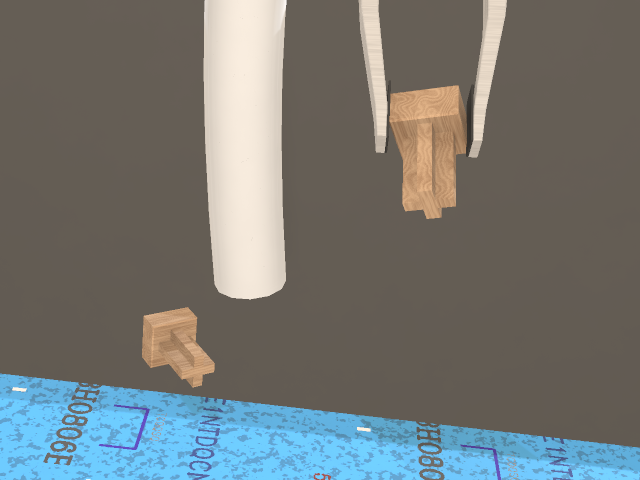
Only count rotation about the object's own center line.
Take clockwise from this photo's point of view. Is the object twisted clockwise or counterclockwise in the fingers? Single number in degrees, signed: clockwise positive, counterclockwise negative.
-16
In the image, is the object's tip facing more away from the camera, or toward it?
Toward
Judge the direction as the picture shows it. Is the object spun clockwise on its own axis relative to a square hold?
No
